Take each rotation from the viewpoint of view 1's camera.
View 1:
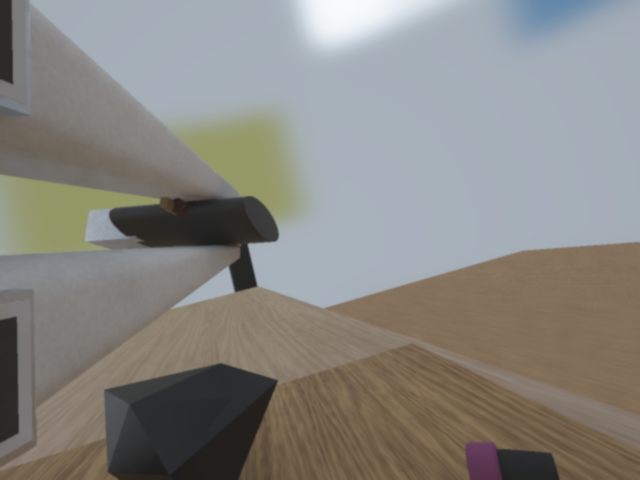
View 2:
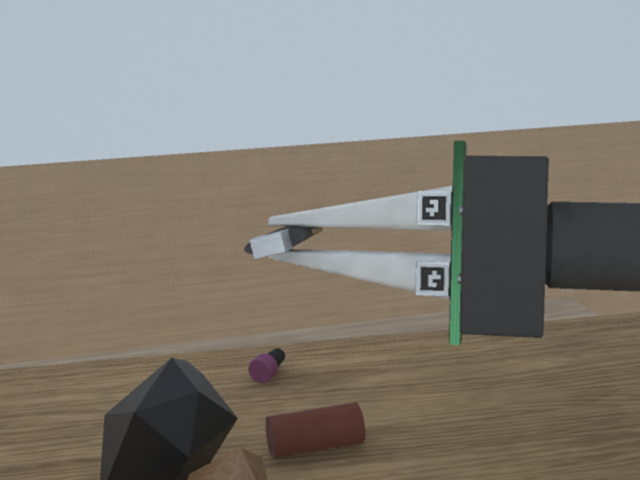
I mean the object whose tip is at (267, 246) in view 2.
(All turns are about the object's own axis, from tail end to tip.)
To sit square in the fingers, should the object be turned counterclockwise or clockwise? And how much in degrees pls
Counterclockwise, 15°
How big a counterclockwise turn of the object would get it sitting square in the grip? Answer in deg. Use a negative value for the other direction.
15
